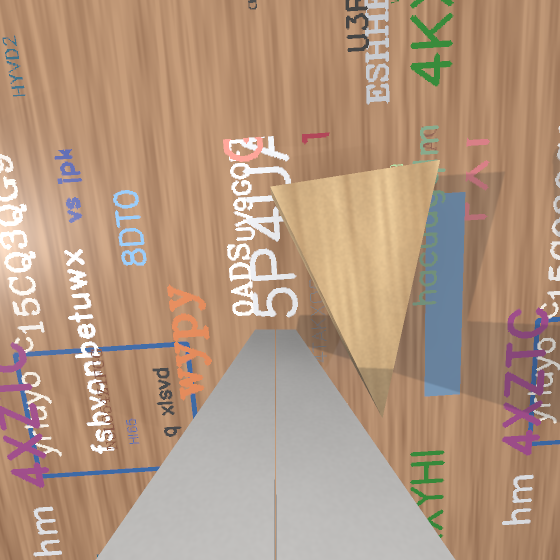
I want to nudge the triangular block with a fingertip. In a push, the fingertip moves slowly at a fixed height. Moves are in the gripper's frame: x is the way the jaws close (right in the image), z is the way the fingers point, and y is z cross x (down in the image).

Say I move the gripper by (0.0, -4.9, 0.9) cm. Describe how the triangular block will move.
It slides, and turns clockwise by about 20° (seen from above).

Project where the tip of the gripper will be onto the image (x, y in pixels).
(275, 159)

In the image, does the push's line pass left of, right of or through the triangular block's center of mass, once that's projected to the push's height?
Left of it

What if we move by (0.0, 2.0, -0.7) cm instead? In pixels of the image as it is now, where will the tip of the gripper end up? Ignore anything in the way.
(275, 414)

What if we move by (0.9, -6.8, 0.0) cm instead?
(314, 71)

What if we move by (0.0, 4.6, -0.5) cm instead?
(275, 474)

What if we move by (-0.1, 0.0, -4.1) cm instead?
(271, 458)

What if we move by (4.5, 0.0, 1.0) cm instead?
(416, 324)
